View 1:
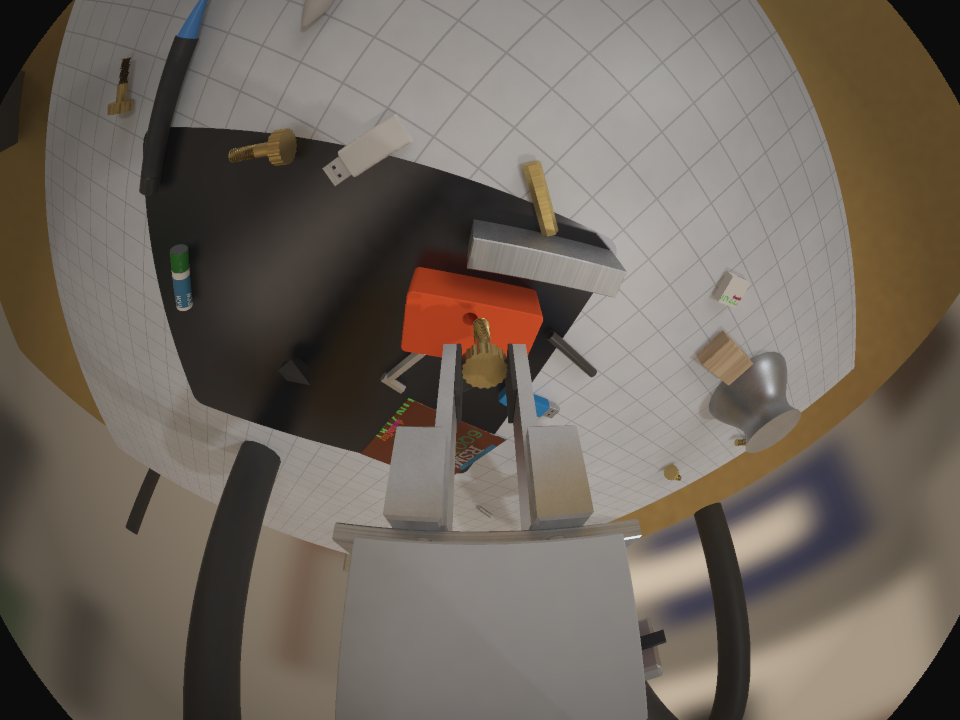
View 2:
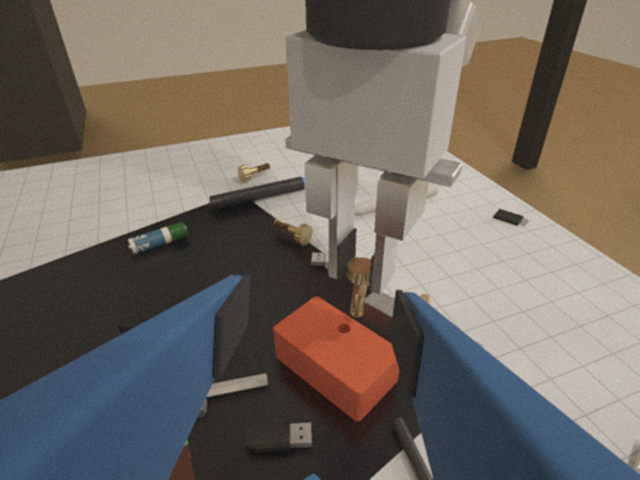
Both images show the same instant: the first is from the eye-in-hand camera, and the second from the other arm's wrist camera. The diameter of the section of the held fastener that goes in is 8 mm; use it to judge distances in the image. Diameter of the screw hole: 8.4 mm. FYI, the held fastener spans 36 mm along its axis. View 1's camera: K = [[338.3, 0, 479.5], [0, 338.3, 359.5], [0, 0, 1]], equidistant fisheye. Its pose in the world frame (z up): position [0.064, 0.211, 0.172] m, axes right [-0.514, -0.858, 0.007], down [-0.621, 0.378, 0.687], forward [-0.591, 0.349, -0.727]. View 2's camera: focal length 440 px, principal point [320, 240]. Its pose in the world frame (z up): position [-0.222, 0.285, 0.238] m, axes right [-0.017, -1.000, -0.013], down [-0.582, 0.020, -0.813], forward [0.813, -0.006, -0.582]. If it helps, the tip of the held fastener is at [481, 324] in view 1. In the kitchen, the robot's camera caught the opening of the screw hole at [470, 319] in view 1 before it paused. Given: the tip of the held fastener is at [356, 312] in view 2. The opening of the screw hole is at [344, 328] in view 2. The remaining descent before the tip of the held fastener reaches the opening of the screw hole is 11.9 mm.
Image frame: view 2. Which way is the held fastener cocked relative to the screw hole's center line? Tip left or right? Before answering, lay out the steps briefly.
Tip at [356, 312]
30 mm back along its center line: [361, 274]
If it were straight, that would be at [358, 276]
The difference has a component of 3.6 px right
At about 1.69 px/mm, that's 3.6 / 1.69 = 2.1 mm
Its back end leans asin(2.1 / 30) = 4° that way, so its tip points left
Final answer: Left
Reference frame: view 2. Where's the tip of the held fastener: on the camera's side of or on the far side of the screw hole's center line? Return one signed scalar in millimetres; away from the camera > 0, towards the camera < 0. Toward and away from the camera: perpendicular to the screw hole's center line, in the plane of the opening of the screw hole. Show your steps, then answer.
View 2: tip at [356, 312], screw hole at [344, 328]
View 1: tip at [481, 324], screw hole at [470, 319]
Let g be the gap along the axis, d the offset away from view 2's camera, and s the offset to the right in view 2
s ≈ 7.5 mm
In view 2 it looks 9.9 mm out along the axis: 0.68 g + 0.73 d - 0.01 s = 9.9
In view 1 it looks 2.4 mm out along the axis: 0.59 g - 0.71 d - 0.37 s = 2.4
Solving: g = 11.9 mm, d = 2.6 mm
Final answer: +2.6
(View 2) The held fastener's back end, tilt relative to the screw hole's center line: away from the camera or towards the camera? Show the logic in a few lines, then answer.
Tip at [356, 312]
30 mm back along its center line: [361, 274]
If it were straight, that would be at [358, 276]
The difference has a component of 2.3 px away from the camera
At about 1.09 px/mm, that's 2.3 / 1.09 = 2.1 mm
Its back end leans asin(2.1 / 30) = 4° that way, so its tip points towards the camera
Final answer: Away
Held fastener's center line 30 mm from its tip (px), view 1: [484, 361]
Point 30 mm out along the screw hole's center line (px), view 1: [469, 357]
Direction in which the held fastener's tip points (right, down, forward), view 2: [-0.06, 0.85, 0.53]
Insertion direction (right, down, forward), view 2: [0.01, 0.81, 0.58]
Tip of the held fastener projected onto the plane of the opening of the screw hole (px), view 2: [355, 326]
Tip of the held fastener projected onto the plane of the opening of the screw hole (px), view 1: [480, 310]
